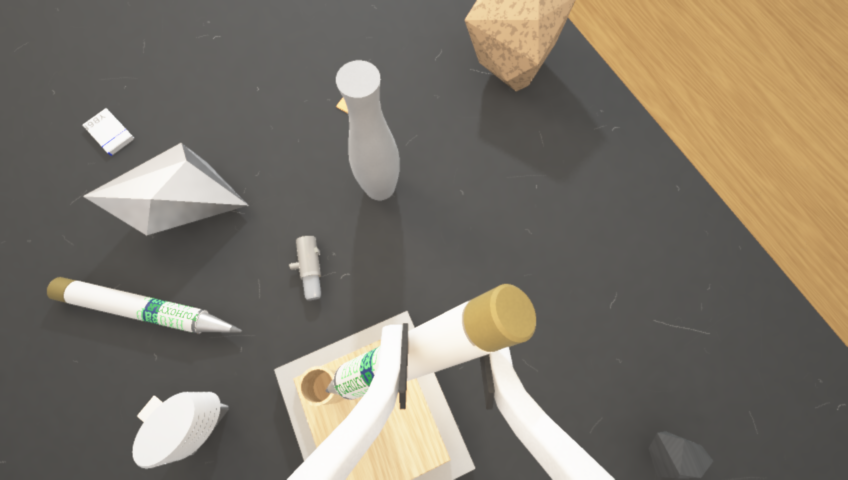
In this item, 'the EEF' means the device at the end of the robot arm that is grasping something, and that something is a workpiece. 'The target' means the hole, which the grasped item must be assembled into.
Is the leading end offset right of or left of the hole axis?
right
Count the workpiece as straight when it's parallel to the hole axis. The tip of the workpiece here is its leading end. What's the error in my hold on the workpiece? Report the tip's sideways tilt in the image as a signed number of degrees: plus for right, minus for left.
-31°
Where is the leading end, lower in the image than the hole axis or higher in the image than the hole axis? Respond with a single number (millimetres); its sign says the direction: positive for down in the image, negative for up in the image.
2.4
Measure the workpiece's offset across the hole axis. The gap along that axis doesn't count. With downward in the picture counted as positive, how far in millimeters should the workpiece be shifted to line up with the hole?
-2.4 mm
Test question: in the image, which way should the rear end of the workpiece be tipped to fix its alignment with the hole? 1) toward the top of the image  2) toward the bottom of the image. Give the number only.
2
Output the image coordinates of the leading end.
(327, 390)
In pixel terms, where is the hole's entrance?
(316, 385)
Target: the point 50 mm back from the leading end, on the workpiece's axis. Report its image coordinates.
(372, 371)
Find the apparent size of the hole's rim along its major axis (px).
34 px
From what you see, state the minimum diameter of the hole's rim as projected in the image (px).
31 px
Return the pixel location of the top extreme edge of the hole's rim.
(318, 369)
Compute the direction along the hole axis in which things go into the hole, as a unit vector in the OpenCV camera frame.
[-0.01, 0.32, 0.95]
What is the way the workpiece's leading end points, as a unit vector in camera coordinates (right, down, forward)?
[-0.53, 0.40, 0.75]
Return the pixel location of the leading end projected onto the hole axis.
(311, 385)
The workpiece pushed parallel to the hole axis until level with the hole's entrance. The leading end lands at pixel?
(331, 390)
